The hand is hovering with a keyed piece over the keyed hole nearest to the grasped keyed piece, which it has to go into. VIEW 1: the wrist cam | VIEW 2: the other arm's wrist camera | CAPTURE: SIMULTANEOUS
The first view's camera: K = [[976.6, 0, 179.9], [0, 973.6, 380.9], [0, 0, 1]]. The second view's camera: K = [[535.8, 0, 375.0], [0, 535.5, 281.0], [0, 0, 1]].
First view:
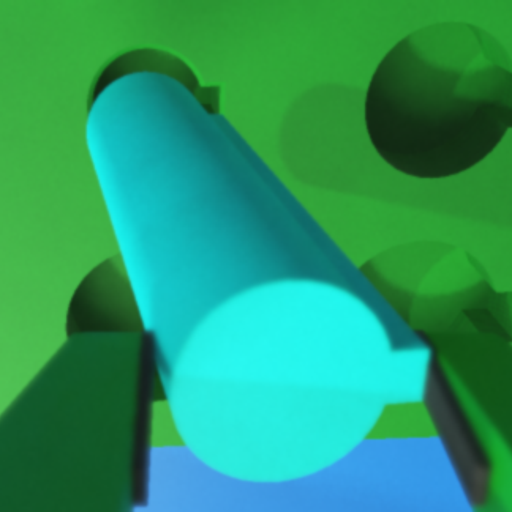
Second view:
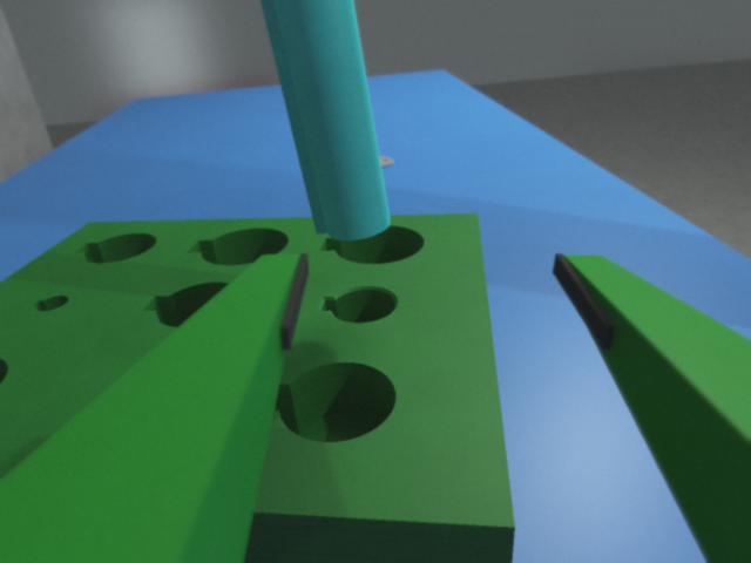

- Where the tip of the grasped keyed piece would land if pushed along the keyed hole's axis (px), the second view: (366, 307)
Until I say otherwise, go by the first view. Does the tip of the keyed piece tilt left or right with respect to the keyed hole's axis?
Left
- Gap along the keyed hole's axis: 30.9 mm
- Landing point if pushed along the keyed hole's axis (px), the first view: (140, 95)
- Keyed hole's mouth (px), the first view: (148, 107)
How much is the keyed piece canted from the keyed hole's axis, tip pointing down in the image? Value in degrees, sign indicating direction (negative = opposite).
0.0
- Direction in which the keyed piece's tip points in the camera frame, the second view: [0.17, 0.87, 0.47]
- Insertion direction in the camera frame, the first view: [-0.07, -0.47, 0.88]
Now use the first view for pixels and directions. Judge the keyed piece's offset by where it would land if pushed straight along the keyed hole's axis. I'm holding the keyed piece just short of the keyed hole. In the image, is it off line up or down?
up
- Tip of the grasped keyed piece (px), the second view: (358, 226)
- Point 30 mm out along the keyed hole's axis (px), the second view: (355, 226)
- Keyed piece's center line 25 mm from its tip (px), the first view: (166, 171)
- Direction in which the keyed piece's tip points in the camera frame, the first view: [-0.16, -0.47, 0.87]
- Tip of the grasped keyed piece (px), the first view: (145, 132)
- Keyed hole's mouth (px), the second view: (363, 303)
